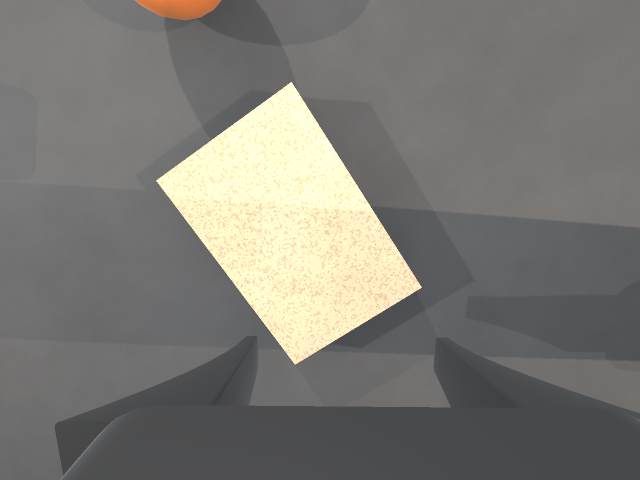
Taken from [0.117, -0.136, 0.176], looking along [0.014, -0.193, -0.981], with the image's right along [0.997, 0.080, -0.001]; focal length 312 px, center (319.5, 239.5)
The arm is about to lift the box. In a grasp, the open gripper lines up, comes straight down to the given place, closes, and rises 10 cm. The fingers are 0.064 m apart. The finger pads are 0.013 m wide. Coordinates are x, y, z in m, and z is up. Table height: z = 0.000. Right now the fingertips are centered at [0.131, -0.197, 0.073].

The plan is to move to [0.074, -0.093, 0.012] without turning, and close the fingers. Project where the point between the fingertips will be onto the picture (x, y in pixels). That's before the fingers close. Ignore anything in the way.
[240, 80]

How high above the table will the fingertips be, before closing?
0.012 m

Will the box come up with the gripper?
No.
